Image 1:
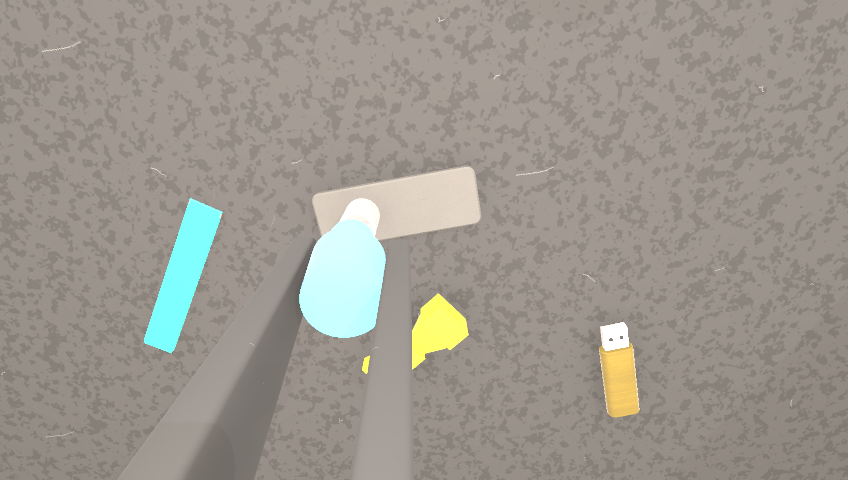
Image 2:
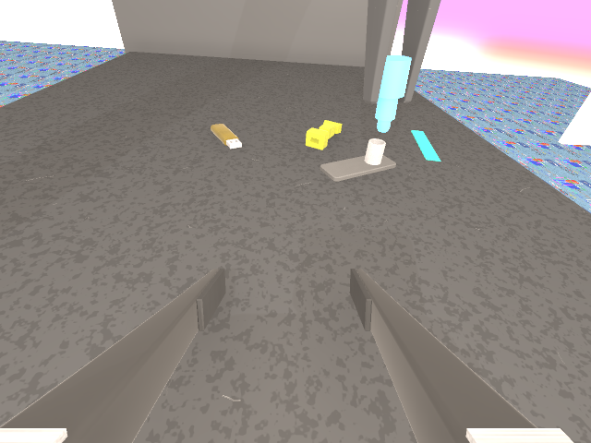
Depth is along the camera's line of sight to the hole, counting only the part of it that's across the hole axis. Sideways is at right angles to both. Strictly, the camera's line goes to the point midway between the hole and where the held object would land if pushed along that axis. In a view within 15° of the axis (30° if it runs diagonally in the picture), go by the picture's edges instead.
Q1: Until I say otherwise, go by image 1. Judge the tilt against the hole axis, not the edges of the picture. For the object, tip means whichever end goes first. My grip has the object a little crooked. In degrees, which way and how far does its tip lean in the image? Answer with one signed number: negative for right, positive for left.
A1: 5°
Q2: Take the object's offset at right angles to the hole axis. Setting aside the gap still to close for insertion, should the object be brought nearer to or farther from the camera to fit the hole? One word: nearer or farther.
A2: farther
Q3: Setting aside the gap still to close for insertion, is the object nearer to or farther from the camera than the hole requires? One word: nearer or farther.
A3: nearer
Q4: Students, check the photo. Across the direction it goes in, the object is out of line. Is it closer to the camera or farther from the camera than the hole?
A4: Closer
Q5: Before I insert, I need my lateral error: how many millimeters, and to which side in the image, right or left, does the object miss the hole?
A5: 1 mm, left
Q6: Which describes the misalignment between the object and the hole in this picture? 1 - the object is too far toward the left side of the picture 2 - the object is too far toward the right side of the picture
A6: 1
